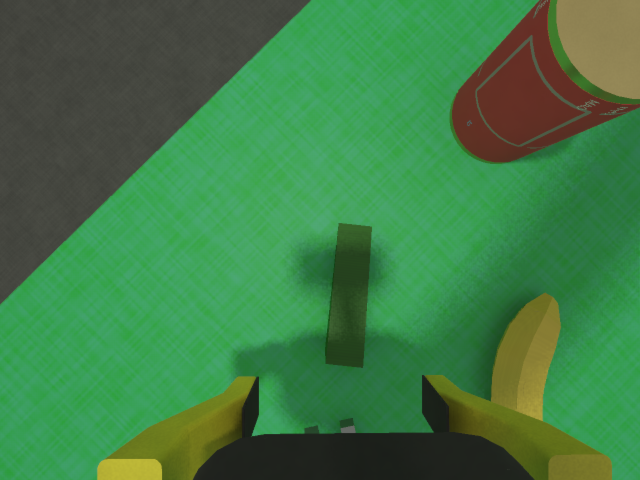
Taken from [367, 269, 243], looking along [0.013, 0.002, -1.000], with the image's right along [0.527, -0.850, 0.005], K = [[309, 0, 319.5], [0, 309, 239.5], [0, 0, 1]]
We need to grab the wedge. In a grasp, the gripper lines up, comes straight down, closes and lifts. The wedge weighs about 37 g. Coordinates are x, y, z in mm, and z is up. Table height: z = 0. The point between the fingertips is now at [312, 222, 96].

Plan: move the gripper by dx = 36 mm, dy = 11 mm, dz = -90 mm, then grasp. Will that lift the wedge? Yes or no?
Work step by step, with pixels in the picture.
Open fingertips: [294, 289] and [395, 289]
Their height above the table: 6 mm
Way in: clear.
The fingers overlap it by 12 mm from their tips.
Width at the pads: 26 mm
Once gripped, the pads press on it head-on.
Weight: about 37 g
Center of mass: [347, 307], 13 mm horizontally from the middle of where it's gripped
The pads can hold that.
Answer: Yes
